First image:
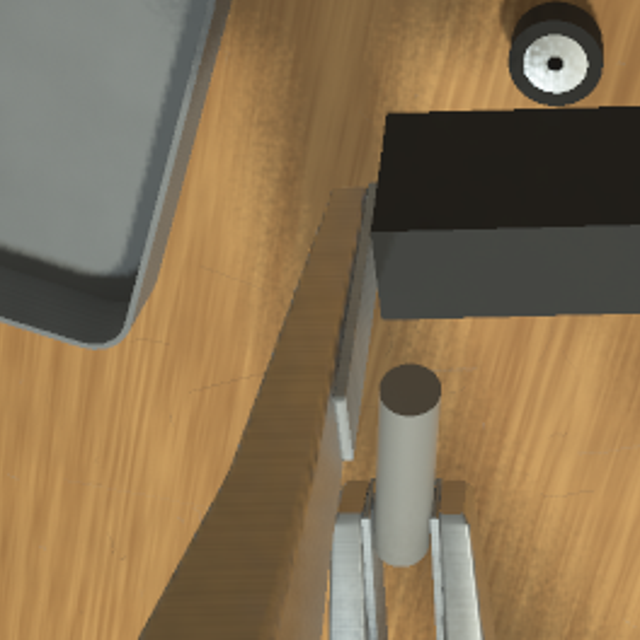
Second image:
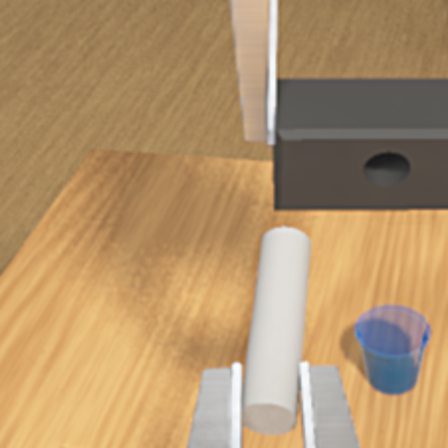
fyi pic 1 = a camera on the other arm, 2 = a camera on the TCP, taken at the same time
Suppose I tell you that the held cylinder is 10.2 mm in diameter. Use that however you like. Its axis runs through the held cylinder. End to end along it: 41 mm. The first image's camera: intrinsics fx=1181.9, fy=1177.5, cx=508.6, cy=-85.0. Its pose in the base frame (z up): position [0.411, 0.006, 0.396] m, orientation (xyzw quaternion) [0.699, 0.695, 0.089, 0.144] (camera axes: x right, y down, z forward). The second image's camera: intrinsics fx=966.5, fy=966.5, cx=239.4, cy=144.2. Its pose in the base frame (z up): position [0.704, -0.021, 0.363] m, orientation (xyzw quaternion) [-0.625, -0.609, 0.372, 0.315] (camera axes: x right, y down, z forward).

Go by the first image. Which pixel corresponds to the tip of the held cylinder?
(410, 389)
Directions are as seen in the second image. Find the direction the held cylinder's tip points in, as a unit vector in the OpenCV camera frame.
[0.11, -0.67, 0.73]
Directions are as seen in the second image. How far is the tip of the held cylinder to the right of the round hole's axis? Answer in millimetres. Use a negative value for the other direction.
-22.9
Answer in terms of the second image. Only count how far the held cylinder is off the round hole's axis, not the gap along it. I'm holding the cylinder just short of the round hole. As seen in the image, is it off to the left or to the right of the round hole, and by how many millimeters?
To the left, 22.9 mm
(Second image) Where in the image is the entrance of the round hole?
(386, 169)
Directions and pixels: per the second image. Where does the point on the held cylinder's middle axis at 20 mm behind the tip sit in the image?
(278, 323)
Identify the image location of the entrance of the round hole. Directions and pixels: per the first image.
(550, 267)
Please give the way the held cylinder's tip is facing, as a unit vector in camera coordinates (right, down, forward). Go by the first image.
[0.08, -0.87, -0.49]
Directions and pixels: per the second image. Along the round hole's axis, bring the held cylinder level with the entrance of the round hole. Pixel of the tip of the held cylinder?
(282, 161)
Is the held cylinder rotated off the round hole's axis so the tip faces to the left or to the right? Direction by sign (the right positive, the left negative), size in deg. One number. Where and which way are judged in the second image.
6.3
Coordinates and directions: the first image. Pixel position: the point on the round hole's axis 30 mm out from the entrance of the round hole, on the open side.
(553, 396)
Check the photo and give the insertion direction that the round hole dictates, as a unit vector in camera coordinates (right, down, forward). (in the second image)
[0.00, -0.68, 0.73]
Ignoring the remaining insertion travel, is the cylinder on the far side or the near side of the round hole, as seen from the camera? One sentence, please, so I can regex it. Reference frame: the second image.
It is on the near side.
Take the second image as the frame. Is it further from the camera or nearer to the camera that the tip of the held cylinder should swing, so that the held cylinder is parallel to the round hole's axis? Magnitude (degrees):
0.9 degrees nearer
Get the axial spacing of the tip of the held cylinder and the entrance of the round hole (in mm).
24.4
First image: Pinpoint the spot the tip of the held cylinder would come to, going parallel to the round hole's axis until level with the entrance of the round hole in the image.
(398, 283)
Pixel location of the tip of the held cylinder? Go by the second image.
(286, 244)
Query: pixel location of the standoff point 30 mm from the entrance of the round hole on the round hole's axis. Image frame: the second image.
(402, 272)
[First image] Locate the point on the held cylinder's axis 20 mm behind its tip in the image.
(405, 466)
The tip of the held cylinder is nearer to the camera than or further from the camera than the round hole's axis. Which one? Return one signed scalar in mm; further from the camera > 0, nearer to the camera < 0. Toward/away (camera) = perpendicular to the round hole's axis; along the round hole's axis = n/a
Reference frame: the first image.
-0.7
